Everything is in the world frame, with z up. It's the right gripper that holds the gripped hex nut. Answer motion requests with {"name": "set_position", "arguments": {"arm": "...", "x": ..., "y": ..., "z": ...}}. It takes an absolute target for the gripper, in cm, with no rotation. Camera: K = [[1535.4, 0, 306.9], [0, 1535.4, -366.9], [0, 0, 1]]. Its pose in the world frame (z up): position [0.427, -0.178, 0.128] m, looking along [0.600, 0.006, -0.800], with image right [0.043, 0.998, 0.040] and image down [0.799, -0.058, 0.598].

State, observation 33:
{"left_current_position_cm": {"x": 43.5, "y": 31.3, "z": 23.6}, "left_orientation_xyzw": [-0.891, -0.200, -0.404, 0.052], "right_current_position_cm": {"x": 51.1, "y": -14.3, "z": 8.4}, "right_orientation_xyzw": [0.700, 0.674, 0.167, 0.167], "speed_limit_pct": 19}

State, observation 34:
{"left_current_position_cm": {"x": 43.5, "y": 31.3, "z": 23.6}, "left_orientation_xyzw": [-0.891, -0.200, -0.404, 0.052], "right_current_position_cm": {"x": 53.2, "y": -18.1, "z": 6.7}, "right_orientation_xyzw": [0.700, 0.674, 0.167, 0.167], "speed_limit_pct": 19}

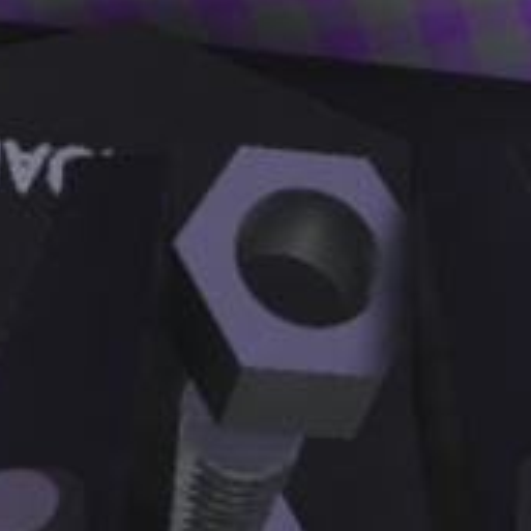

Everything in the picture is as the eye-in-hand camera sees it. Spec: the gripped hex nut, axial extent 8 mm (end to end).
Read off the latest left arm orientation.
[-0.891, -0.200, -0.404, 0.052]
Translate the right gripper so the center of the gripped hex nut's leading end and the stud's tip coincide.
{"name": "set_position", "arguments": {"arm": "right", "x": 54.5, "y": -18.5, "z": 6.7}}
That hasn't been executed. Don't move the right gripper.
{"name": "set_position", "arguments": {"arm": "right", "x": 53.2, "y": -18.1, "z": 6.7}}
